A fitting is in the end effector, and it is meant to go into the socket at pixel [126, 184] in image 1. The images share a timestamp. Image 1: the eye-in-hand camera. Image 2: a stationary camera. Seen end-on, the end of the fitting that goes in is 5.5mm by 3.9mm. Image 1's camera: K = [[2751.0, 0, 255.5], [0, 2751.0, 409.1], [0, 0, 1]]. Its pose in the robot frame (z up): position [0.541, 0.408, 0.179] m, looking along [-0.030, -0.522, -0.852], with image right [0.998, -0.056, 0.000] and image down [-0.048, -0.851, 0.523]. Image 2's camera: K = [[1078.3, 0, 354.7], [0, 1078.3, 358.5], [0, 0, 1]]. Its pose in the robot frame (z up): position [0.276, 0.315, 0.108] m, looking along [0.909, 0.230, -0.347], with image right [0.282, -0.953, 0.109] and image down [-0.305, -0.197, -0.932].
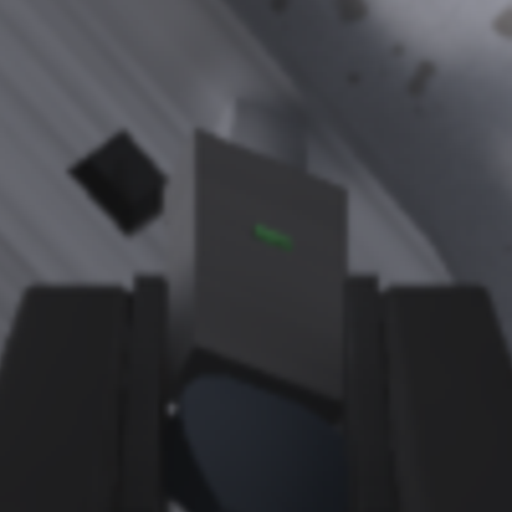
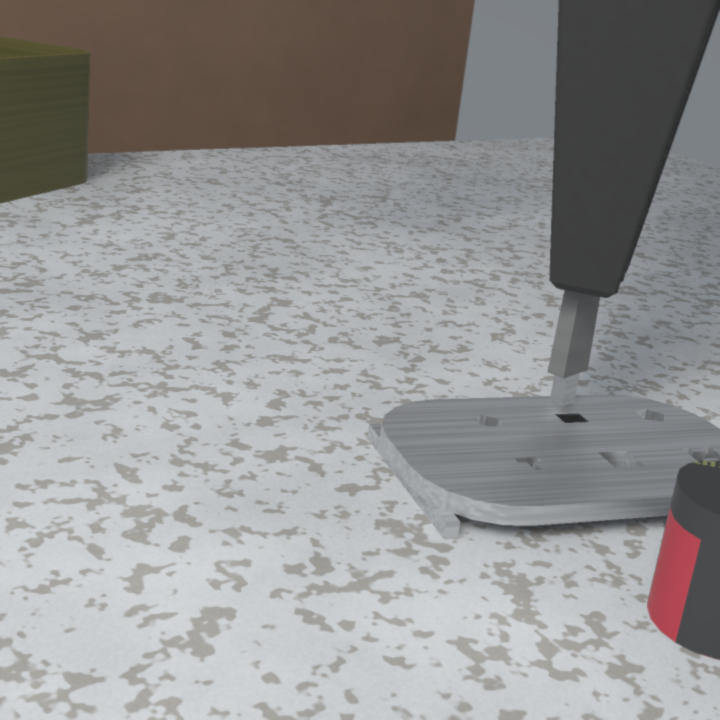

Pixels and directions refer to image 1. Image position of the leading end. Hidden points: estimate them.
[257, 132]

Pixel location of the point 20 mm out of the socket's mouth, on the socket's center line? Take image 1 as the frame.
[113, 328]

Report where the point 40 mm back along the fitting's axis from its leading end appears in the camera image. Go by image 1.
[257, 444]

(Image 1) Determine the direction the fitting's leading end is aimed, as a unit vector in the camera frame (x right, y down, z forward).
[0.00, -0.52, 0.85]

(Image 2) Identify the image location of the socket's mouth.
[571, 418]

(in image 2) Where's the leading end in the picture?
[561, 401]

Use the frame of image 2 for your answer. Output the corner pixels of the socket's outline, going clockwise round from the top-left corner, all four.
[556, 414], [578, 413], [587, 421], [565, 422]

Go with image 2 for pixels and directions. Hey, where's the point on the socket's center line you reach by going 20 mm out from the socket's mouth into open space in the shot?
[586, 341]

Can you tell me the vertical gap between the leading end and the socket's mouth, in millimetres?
0 mm

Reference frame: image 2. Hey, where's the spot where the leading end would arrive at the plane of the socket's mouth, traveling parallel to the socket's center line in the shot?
[561, 402]

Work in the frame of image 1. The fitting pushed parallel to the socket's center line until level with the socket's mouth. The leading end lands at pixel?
[257, 131]

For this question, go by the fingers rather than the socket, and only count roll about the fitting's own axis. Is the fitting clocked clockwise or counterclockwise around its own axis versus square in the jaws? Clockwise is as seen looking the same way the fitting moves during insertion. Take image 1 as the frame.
Clockwise

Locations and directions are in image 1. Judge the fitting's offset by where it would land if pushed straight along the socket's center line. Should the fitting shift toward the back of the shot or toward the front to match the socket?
Toward the back

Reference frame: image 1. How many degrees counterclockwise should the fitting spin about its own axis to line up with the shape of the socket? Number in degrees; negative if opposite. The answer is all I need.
-27

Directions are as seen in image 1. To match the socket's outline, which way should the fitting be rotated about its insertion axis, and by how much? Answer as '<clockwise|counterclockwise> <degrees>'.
clockwise 27
